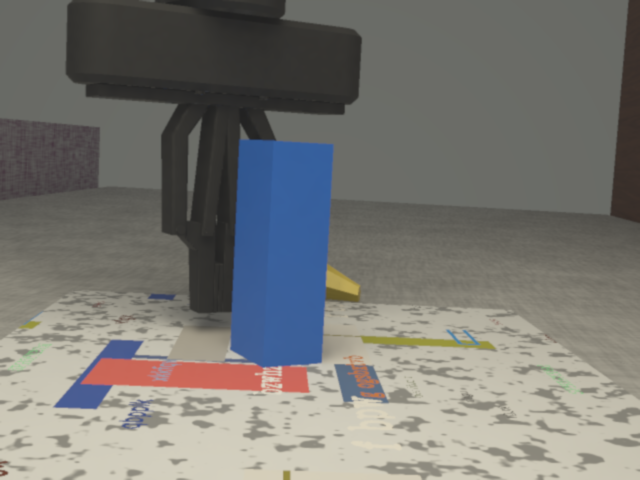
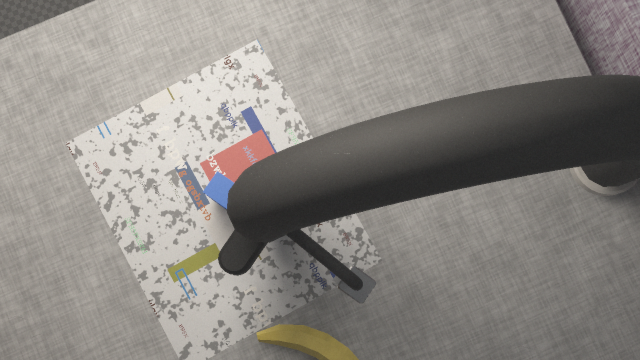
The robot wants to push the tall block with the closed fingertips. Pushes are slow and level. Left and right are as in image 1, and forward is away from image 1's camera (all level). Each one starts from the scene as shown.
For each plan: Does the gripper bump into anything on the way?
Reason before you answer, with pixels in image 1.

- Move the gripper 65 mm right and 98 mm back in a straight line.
Path of the gripper's tip: (212, 310) to (342, 361)
Height above the table: 10 mm to 10 mm
After 34 mm, a finger hits the tall block at (235, 232).
Answer: Yes.

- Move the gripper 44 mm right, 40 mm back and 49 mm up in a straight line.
Path of the gripper's tip: (212, 310) to (300, 225)
Height above the table: 10 mm to 60 mm
After 47 mm, a finger hits the tall block at (238, 166).
Answer: Yes.

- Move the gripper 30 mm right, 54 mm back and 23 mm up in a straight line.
Path of the gripper's tip: (212, 310) to (267, 285)
Height above the table: 10 mm to 33 mm
After 37 mm, a finger hits the tall block at (237, 204).
Answer: Yes.
